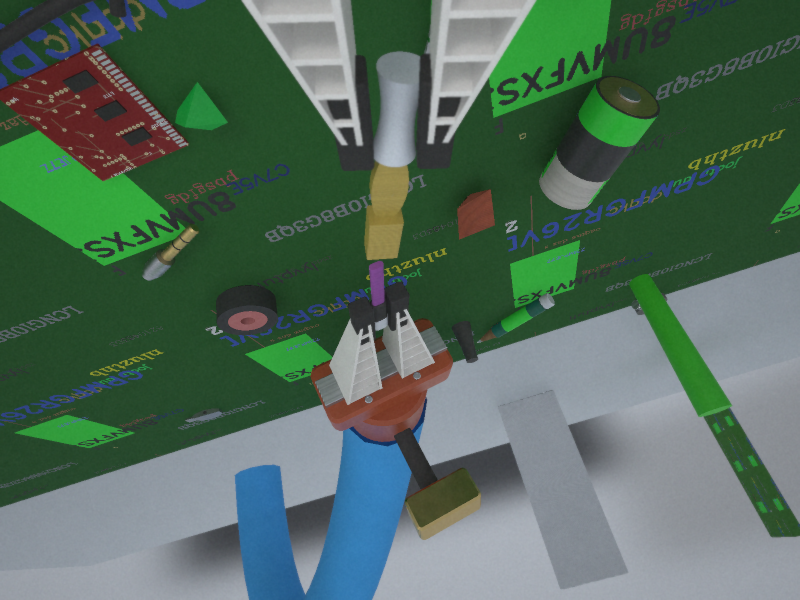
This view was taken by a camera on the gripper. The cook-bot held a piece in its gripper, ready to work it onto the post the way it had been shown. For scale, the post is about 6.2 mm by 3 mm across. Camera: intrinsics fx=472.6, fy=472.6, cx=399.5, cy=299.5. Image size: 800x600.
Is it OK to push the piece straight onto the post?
Not yet. Tilt the piece's tail end 5.5° left and 2.3° to the near side, pivoting on its leading end. Twist it 18.1° counterclockwise, as seen from its tail end. Shift the piece 2 mm left and 2 mm to the near side. Then slide it straight on.

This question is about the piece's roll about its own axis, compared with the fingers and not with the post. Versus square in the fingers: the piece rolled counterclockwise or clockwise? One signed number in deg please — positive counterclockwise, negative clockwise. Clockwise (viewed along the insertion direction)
7.6

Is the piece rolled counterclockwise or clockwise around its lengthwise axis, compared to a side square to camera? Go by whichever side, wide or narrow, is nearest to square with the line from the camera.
counterclockwise

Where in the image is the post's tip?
(376, 265)

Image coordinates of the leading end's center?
(380, 249)

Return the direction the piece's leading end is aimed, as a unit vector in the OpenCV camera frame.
[-0.11, 0.49, 0.87]

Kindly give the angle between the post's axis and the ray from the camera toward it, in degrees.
30.8

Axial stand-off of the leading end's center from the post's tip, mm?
9 mm

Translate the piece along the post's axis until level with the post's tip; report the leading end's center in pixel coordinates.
(381, 261)
